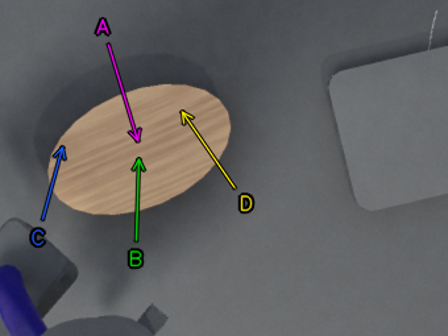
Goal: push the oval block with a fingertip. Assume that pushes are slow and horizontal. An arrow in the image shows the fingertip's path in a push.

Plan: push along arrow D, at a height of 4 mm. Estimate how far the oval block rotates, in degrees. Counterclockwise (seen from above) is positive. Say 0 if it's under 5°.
28
